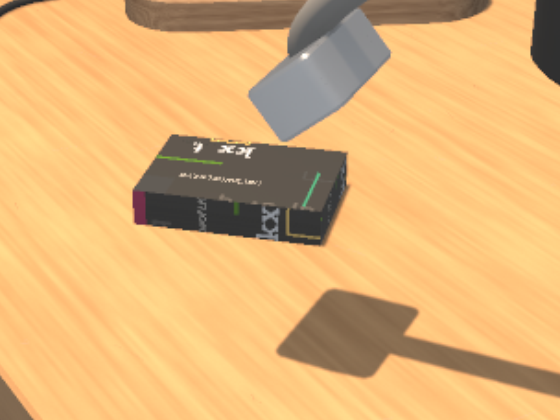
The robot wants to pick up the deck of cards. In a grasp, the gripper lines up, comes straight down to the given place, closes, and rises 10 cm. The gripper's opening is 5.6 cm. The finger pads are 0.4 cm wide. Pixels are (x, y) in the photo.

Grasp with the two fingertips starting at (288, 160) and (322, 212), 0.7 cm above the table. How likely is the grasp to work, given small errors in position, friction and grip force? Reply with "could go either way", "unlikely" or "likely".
unlikely
